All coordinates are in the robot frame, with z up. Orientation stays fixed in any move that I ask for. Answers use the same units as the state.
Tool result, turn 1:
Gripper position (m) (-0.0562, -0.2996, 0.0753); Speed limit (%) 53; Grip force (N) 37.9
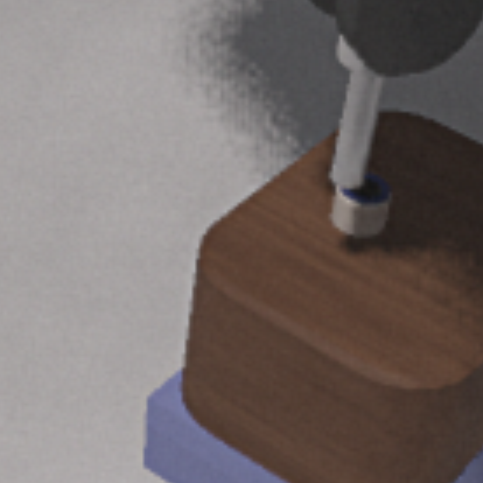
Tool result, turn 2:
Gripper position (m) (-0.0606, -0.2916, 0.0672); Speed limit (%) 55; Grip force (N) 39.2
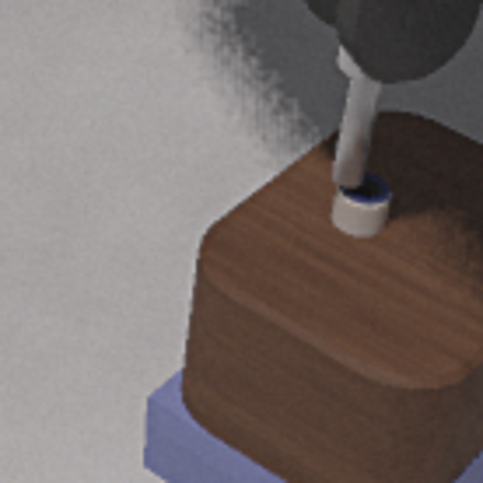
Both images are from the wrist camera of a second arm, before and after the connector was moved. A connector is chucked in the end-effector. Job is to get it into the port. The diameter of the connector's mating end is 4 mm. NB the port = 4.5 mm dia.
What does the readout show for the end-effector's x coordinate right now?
-0.0606
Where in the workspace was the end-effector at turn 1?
(-0.0562, -0.2996, 0.0753)
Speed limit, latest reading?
55%
